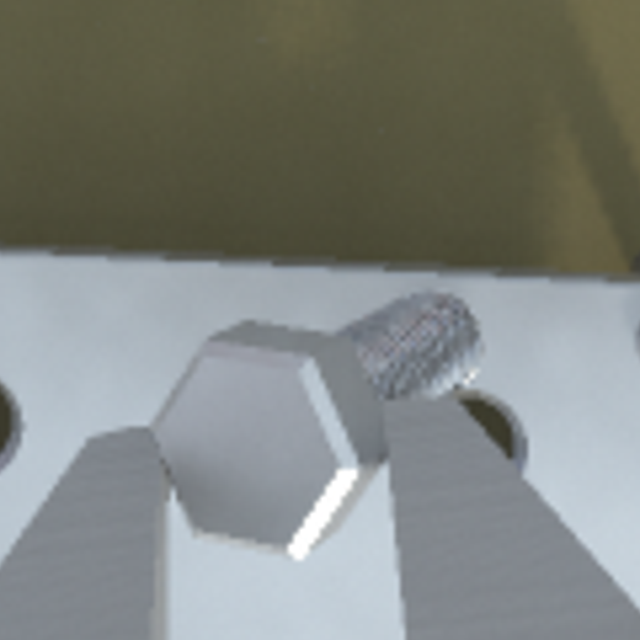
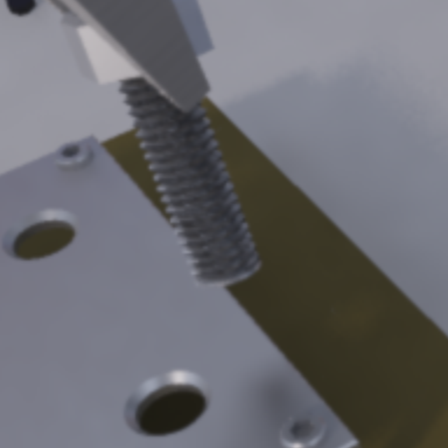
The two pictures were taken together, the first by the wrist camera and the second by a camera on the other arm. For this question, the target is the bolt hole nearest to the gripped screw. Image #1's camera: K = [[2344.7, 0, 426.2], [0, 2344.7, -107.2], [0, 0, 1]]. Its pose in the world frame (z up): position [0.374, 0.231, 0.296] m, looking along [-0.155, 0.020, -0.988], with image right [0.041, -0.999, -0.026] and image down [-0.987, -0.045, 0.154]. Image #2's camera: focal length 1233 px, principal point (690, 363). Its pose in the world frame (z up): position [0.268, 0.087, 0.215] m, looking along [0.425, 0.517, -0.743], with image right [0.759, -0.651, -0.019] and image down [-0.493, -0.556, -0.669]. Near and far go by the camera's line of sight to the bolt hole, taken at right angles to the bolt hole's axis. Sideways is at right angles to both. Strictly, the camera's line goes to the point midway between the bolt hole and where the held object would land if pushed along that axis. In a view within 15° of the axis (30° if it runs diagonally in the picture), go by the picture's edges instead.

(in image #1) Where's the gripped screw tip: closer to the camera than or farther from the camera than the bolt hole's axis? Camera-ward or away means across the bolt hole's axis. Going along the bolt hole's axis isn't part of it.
Closer
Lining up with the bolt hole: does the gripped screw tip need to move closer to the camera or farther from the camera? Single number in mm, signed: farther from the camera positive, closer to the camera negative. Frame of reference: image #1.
16
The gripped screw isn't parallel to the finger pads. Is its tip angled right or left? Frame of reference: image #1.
Right
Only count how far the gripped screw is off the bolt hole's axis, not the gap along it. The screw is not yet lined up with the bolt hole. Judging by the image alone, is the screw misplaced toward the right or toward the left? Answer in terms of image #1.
Toward the left
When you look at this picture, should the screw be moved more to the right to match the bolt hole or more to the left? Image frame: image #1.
right
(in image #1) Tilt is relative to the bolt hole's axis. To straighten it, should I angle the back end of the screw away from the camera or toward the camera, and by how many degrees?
Away from the camera, 6 degrees
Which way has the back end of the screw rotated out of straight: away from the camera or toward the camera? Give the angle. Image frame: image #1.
Toward the camera, 6°
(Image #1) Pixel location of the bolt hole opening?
(463, 449)
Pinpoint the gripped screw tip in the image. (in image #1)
(434, 340)
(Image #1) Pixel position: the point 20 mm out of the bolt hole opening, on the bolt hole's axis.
(461, 535)
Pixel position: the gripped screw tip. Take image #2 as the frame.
(228, 273)
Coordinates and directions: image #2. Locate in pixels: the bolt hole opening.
(167, 403)
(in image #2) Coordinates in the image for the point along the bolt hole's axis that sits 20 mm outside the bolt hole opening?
(119, 308)
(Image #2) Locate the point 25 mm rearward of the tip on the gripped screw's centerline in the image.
(166, 110)
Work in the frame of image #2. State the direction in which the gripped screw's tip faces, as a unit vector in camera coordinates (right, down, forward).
[0.16, 0.86, 0.48]
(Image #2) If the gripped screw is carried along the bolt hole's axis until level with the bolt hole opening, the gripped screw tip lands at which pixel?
(255, 338)
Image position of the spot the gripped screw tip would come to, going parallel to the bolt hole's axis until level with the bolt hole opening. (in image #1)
(437, 291)
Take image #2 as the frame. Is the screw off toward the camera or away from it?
away
